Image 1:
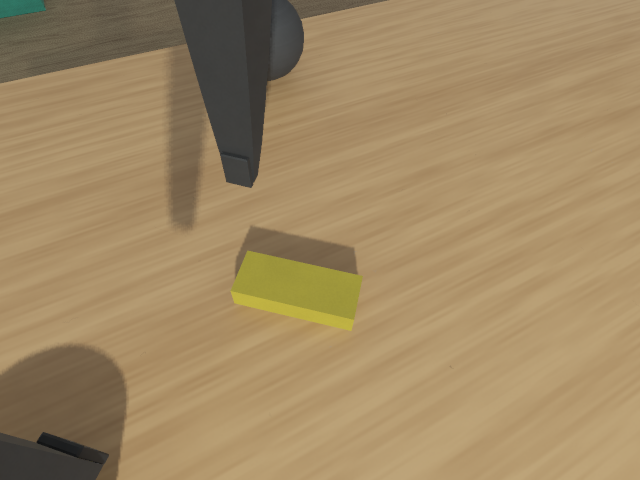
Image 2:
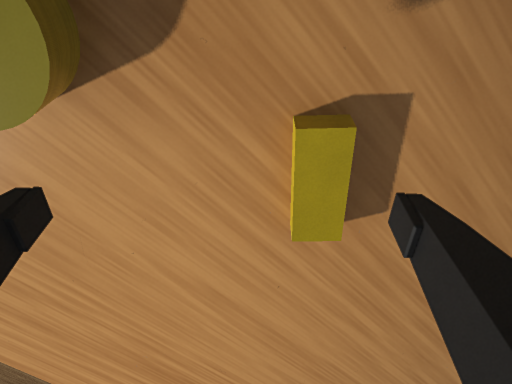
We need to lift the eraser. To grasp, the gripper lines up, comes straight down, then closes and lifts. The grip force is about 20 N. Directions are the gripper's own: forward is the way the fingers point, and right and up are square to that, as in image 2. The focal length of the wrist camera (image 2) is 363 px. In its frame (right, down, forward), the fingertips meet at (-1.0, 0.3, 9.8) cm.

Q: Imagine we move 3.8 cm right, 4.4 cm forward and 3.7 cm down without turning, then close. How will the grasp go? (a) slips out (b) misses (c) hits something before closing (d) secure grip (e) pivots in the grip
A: b
